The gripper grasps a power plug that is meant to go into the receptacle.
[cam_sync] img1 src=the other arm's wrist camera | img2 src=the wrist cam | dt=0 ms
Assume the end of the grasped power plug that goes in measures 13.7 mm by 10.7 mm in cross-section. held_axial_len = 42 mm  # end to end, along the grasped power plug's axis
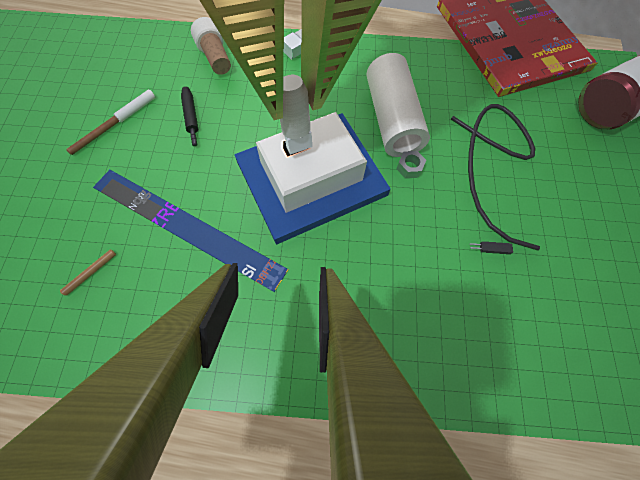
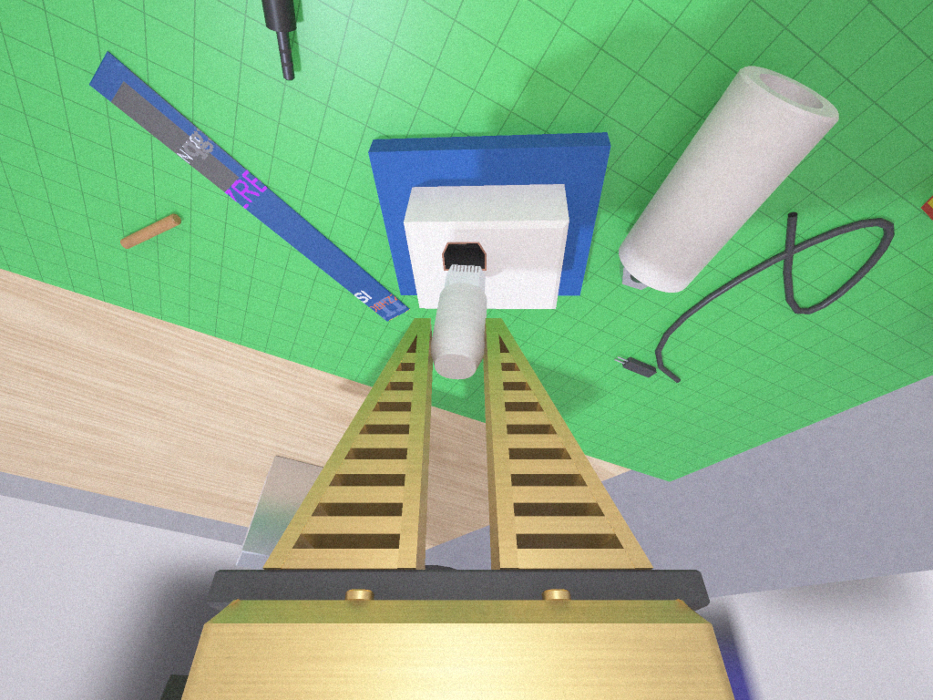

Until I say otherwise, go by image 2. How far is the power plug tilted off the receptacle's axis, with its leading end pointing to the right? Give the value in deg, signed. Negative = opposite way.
+1.1
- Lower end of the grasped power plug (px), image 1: [298, 144]
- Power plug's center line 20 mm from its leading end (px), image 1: [294, 118]
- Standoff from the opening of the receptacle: 6.0 mm
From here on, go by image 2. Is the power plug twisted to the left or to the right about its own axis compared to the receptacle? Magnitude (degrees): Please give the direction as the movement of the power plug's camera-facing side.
3.7° right
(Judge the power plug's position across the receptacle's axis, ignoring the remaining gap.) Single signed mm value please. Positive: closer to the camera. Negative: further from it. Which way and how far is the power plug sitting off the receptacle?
-4.3
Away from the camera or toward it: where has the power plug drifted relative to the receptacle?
Away from it
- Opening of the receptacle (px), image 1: [294, 145]
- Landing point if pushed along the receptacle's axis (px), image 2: [466, 266]
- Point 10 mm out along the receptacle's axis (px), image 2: [462, 276]
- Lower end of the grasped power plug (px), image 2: [465, 277]
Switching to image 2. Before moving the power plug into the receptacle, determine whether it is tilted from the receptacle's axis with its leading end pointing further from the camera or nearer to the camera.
Further
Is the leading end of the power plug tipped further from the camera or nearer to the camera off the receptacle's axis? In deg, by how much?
5.8° further
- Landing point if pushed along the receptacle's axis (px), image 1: [298, 150]
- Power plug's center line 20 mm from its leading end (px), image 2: [461, 315]
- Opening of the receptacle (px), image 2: [464, 256]
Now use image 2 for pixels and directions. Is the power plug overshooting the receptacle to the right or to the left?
right
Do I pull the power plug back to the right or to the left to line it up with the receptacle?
left
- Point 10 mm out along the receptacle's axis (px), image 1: [293, 134]
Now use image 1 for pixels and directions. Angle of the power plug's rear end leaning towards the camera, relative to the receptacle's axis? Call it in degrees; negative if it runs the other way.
-5.3
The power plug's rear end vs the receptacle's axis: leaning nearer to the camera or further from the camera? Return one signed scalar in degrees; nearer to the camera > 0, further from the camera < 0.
-5.3
